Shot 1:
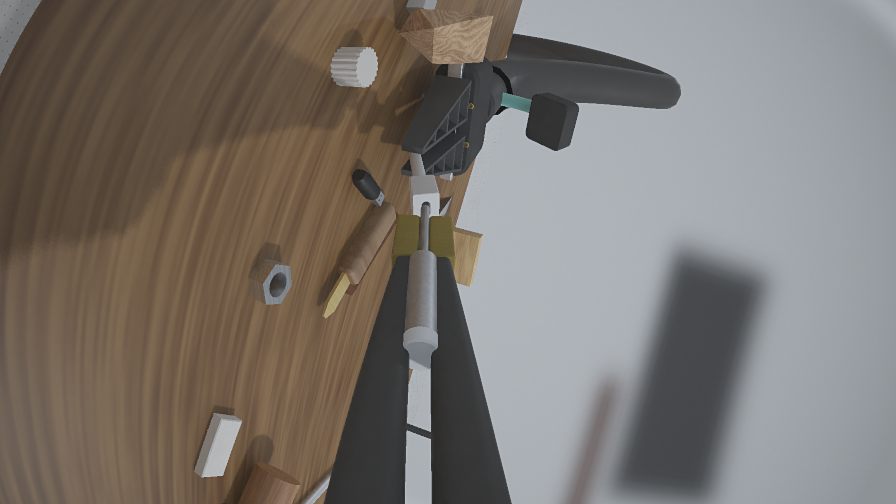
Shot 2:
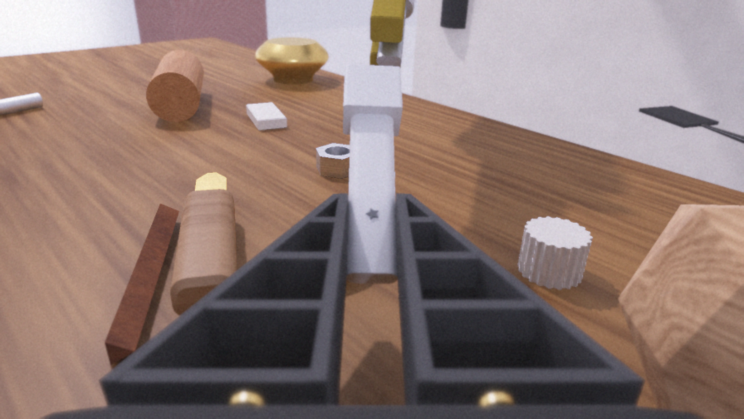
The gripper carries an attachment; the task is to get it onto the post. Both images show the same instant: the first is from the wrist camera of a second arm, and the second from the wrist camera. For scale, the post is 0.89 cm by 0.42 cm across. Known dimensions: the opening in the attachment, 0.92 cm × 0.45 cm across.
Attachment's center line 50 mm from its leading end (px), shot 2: x=371, y=203
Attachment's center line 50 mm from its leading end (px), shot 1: x=416, y=163
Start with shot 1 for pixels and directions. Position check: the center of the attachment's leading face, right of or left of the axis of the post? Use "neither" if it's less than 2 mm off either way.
neither
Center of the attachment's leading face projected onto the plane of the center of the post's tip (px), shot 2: x=375, y=59
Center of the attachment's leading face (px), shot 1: x=426, y=208
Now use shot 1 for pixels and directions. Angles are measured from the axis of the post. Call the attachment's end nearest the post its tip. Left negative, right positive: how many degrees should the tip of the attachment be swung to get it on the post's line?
-8°
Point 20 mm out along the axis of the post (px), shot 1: x=425, y=193
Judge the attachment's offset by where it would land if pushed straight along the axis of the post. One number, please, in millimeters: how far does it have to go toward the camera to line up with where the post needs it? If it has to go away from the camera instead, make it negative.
+4.9 mm
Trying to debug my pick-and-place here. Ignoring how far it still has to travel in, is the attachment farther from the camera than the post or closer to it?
Farther
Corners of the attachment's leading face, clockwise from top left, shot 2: x=345, y=63, x=401, y=66, x=396, y=96, x=344, y=94
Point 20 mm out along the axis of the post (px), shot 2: x=385, y=95
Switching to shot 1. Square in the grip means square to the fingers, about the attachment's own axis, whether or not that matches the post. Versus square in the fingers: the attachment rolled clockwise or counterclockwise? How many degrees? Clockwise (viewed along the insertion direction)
Clockwise, 3°
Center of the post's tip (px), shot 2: x=389, y=61
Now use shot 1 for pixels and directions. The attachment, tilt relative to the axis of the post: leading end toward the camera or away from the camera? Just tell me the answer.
Away
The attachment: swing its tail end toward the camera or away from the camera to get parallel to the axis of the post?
Away
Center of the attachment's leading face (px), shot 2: x=371, y=80
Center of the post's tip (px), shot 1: x=425, y=213
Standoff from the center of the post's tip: 12.7 mm
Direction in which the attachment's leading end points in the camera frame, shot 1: [0.17, 0.66, -0.73]
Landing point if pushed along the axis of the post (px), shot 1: x=425, y=222
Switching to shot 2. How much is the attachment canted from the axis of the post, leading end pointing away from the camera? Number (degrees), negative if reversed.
-8
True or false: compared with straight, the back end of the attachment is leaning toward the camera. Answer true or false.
false
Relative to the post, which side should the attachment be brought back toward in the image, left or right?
Right
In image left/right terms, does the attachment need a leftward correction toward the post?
No
